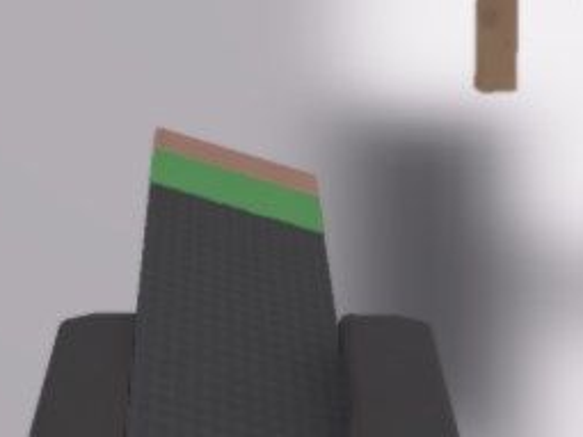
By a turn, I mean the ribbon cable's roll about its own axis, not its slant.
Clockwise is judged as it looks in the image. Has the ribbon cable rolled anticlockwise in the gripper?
no
